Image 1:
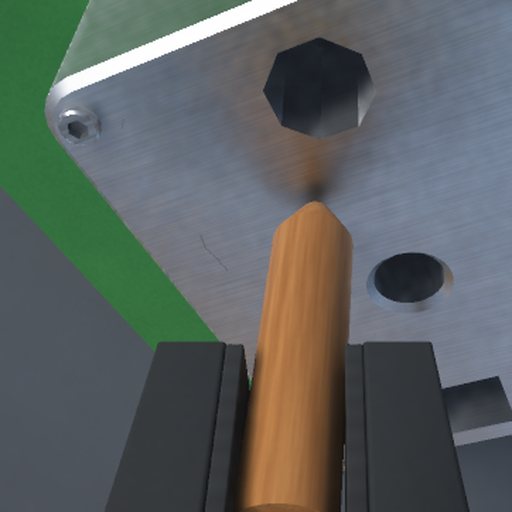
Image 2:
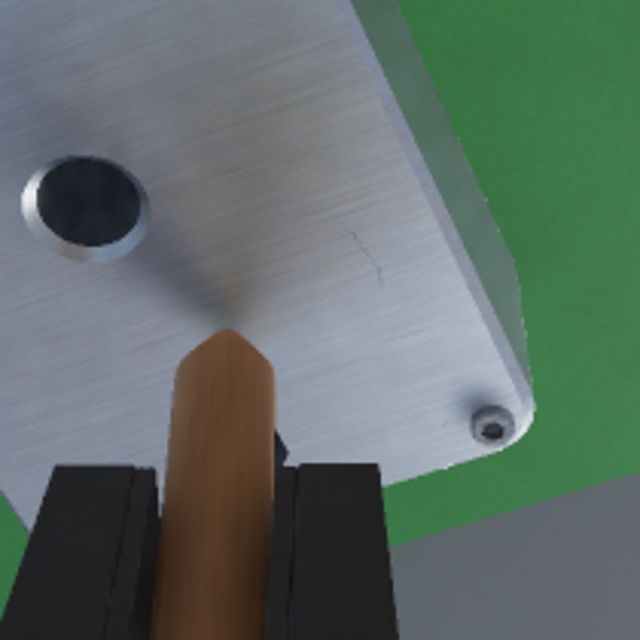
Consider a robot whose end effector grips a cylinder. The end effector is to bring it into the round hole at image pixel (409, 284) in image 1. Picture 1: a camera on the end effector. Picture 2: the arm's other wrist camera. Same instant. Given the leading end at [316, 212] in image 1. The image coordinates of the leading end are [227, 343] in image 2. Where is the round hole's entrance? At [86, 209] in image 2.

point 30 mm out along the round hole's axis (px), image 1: [424, 444]
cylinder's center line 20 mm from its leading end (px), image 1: [305, 318]
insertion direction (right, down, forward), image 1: [0.00, -0.76, 0.64]
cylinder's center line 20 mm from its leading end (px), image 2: [220, 467]
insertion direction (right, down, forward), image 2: [0.01, -0.46, 0.89]
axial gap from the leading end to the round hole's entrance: 2.1 mm
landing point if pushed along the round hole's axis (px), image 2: [228, 331]
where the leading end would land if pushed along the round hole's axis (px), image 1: [316, 203]
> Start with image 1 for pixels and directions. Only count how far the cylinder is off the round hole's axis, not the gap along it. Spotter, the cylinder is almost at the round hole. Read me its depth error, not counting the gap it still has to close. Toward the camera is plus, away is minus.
+17.4 mm
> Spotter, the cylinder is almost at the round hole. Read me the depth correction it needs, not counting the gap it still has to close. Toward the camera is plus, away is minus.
-17.4 mm
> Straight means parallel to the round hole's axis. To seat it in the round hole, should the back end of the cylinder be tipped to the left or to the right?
right
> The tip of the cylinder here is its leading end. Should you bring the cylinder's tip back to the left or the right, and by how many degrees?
The left, 3°
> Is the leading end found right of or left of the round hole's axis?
left
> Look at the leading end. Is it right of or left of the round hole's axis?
left
